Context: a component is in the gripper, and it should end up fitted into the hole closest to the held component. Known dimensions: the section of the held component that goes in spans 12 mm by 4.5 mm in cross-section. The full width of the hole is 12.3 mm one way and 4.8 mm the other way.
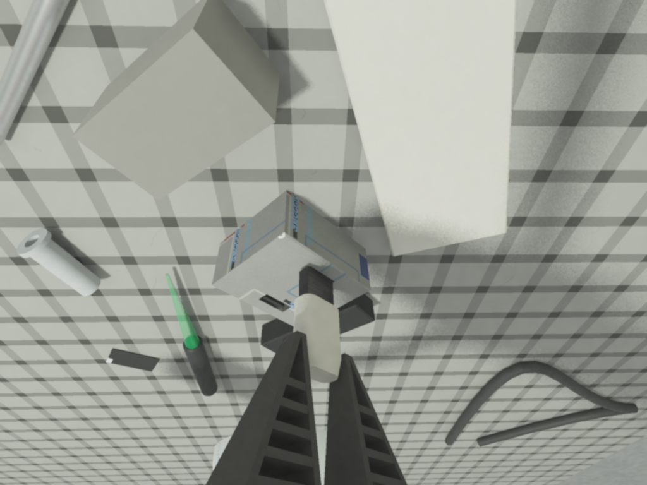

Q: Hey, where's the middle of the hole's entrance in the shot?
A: (318,277)

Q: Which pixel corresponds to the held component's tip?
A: (316,275)

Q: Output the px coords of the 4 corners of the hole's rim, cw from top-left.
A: (300,272), (310,266), (335,281), (325,287)

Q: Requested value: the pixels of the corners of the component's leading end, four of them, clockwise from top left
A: (298,271), (308,265), (333,280), (323,285)

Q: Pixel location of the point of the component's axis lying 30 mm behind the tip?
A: (317,357)

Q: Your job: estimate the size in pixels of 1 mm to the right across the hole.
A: 2.9

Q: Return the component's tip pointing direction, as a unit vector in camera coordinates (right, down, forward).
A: [-0.03, -0.73, 0.68]

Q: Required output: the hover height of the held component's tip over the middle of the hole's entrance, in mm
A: 1.3 mm

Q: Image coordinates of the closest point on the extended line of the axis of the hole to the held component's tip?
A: (318,280)

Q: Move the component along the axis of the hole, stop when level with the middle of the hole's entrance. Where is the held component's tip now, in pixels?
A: (316,272)

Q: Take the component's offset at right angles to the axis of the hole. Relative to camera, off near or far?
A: Near

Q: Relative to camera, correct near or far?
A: Far
